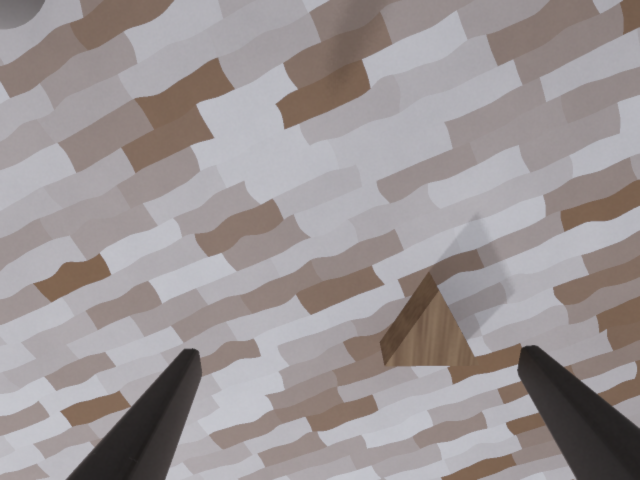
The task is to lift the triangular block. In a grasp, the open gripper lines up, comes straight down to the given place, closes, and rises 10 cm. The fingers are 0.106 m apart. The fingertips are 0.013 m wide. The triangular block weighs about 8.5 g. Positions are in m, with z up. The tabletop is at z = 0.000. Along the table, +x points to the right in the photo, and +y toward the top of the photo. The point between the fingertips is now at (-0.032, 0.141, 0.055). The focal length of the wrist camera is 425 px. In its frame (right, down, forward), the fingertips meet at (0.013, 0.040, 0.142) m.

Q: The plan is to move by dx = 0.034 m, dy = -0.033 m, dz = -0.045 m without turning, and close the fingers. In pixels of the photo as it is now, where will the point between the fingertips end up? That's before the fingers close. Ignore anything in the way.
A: (423, 359)

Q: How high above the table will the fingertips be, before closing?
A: 0.010 m

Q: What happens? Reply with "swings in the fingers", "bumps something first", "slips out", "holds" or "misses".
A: holds
